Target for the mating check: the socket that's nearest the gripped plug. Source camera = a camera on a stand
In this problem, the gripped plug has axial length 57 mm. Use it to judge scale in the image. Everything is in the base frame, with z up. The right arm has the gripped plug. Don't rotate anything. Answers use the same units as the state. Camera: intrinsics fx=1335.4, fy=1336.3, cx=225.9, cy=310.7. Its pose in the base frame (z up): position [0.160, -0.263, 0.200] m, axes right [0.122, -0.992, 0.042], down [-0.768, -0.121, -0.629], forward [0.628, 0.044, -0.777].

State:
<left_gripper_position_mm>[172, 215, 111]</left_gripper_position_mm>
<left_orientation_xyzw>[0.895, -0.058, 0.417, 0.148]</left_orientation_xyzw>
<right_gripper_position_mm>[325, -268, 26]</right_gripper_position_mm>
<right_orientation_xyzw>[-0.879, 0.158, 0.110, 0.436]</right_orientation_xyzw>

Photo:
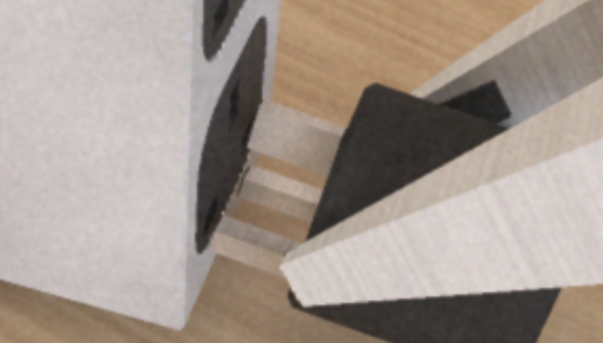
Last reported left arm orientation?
[0.895, -0.058, 0.417, 0.148]
